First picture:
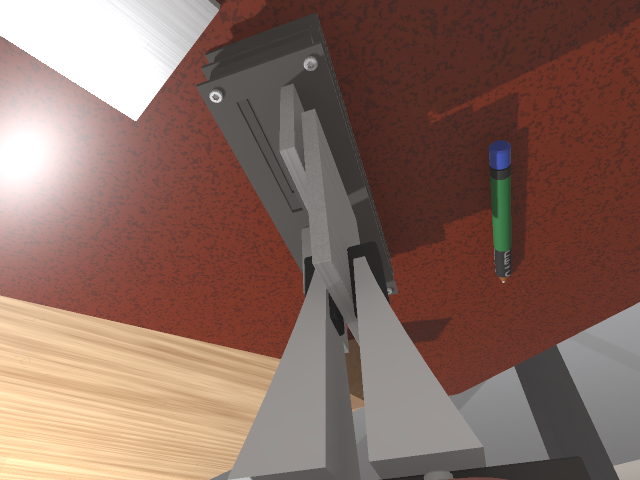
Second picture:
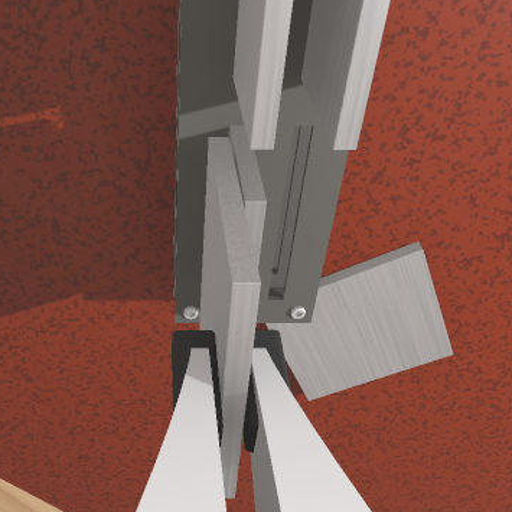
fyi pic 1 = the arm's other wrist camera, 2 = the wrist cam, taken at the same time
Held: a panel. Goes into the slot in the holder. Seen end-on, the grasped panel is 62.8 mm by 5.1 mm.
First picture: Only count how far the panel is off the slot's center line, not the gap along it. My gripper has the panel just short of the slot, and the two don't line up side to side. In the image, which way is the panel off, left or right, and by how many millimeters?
Right, 24.4 mm

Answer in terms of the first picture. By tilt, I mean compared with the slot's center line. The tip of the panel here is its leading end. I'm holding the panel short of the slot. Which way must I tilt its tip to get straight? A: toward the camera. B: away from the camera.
B

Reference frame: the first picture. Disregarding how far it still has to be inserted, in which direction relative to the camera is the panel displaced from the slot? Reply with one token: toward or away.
toward
